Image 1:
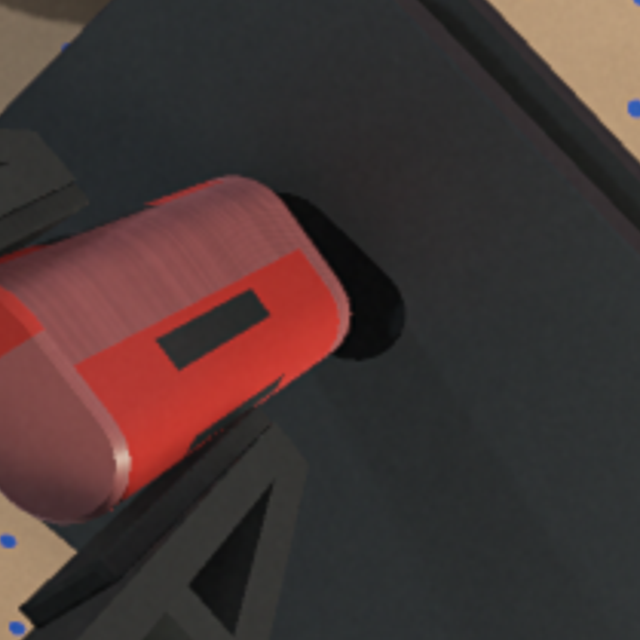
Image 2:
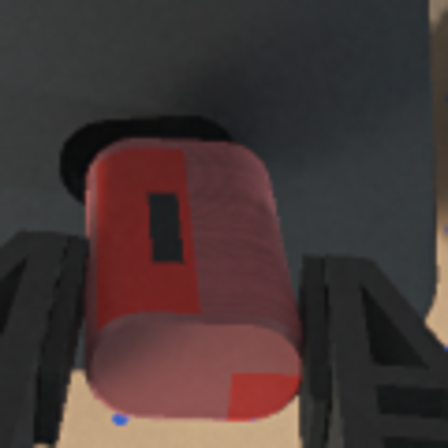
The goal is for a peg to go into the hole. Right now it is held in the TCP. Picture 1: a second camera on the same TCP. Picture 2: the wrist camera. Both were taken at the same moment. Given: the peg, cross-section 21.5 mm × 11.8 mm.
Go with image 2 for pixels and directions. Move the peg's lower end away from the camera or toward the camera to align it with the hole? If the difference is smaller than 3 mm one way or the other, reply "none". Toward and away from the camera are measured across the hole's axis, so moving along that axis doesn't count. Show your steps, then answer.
Image 2: tip at (178, 183), hole at (149, 164)
Image 1: tip at (270, 268), hole at (317, 278)
Let g be the gap along the axis, d the offset away from image 2's camera, and s the offset to the right in image 2
s ≈ 3.8 mm
In image 2 it looks 1.7 mm out along the axis: 0.42 g + 0.91 d - 0.02 s = 1.7
In image 1 it looks 2.7 mm out along the axis: 0.47 g - 0.87 d - 0.16 s = 2.7
Solving: g = 5.7 mm, d = -0.7 mm
So: none
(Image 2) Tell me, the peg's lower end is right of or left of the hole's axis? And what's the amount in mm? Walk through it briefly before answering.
Tip at (178, 183), hole at (149, 164)
Gap along the axis ≈ 5.9 mm
Pushed straight in, it lands at (180, 163)
Its miss has a component of 31.4 px right
Scale that way ≈ 8.28 px/mm
Offset = 31.4 / 8.28 = 3.8 mm
So: Right, 3.8 mm
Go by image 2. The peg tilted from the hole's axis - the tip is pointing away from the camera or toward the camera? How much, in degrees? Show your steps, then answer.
If it were straight, the peg would be seen about 25° from end-on
It's seen about 25° from end-on
Its tail end leans 25 - 25 = 0°
So: 0 deg
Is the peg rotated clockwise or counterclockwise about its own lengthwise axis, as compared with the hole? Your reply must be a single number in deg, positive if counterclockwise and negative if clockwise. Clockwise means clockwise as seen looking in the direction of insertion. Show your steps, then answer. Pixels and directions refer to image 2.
Across its tip, its midline runs from (94, 179) to (262, 187)
Matched to the hole, that would run from (94, 192) to (262, 175)
So it's rolled about 9° clockwise
So: -9
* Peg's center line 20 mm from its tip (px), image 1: (169, 322)
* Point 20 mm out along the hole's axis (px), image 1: (240, 343)
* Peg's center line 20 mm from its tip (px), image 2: (186, 261)
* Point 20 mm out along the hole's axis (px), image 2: (137, 239)
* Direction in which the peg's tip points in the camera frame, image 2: [-0.08, -0.42, 0.90]
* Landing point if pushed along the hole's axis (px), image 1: (291, 252)
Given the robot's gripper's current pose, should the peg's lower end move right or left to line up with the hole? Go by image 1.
Right
